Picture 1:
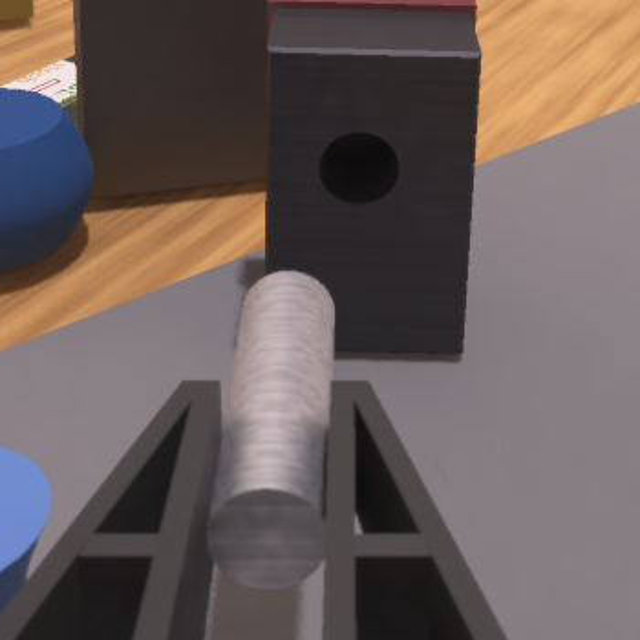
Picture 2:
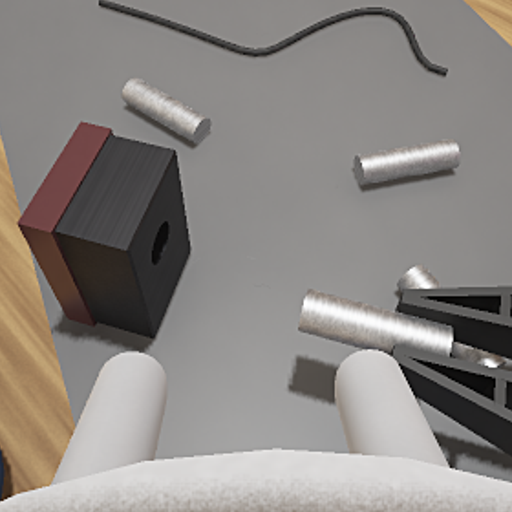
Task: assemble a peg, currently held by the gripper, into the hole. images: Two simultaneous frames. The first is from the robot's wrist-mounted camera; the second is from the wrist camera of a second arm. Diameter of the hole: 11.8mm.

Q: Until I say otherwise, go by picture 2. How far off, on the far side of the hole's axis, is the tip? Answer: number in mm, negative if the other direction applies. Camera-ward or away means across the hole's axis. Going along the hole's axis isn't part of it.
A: -5.4
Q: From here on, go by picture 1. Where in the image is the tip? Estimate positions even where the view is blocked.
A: x=288, y=311
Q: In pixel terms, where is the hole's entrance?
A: x=359, y=169
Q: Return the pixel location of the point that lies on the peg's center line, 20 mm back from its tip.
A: x=277, y=428
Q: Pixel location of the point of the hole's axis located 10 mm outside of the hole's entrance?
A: x=359, y=200
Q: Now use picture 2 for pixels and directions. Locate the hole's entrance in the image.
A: x=160, y=243
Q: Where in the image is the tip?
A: x=303, y=309
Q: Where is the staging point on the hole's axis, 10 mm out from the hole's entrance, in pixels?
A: x=196, y=252
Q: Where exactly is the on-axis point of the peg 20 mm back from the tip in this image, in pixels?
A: x=385, y=331
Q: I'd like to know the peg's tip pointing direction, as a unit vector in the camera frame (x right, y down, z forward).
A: [-0.96, -0.22, 0.18]
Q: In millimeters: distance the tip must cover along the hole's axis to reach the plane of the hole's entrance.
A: 40.7 mm
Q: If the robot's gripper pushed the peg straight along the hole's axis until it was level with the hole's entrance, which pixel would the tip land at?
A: x=147, y=266
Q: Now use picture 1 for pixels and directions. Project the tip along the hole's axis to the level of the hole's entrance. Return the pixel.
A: x=302, y=156
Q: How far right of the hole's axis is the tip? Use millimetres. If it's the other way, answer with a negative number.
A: -8.3
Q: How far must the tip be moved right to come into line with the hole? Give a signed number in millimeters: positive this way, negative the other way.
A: +8.3
